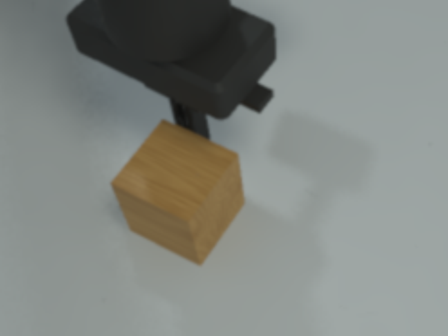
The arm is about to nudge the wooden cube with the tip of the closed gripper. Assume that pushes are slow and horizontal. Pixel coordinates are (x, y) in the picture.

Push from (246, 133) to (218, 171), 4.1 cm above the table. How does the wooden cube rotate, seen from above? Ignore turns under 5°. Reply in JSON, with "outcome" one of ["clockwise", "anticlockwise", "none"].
{"outcome": "clockwise"}

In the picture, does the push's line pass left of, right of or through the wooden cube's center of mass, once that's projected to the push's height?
Right of it

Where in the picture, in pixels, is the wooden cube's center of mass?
(182, 193)
